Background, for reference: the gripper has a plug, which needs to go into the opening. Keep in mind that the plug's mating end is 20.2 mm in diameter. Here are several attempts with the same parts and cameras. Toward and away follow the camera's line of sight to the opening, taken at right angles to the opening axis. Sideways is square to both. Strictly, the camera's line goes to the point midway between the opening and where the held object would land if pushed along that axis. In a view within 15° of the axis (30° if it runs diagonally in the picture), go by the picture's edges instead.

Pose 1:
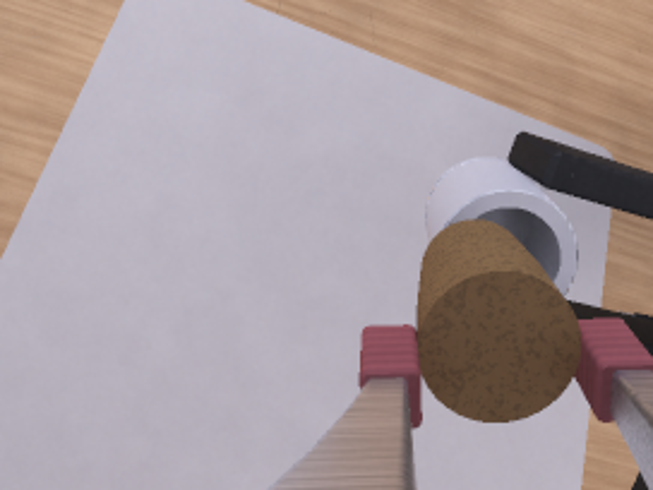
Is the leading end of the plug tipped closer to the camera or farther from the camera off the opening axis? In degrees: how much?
Closer, 0.8 degrees
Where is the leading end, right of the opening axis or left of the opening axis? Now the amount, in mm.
Left, 6.2 mm
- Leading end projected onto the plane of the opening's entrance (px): (461, 236)

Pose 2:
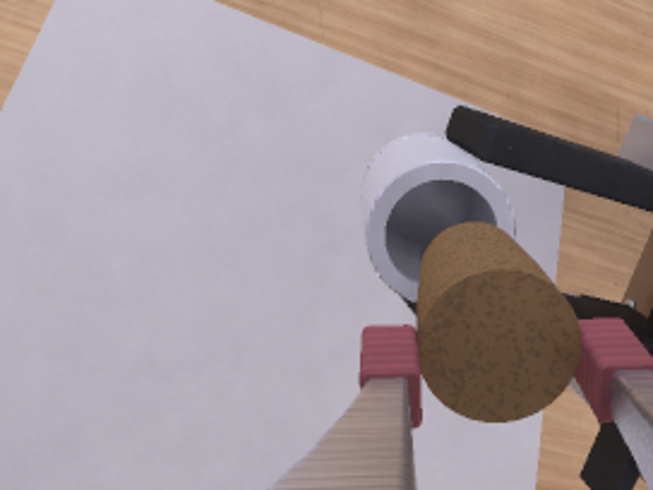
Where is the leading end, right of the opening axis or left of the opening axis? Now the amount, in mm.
Right, 1.9 mm
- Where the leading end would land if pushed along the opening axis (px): (458, 246)

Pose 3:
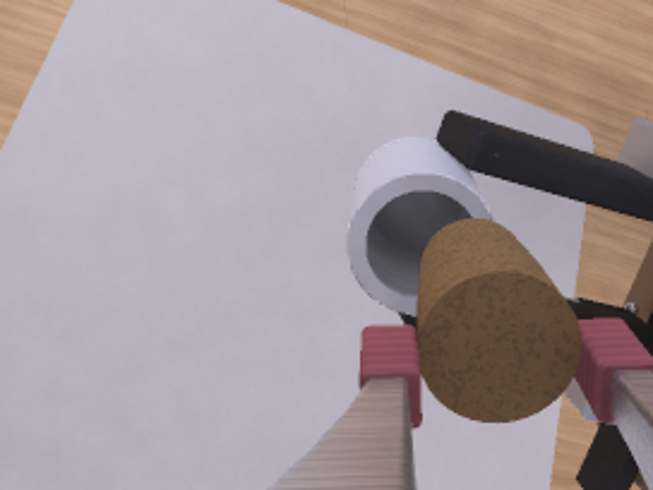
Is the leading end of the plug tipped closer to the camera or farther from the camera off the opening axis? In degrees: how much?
0.0 degrees
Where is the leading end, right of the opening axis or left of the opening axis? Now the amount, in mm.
Right, 7.6 mm
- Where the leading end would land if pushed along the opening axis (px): (463, 241)
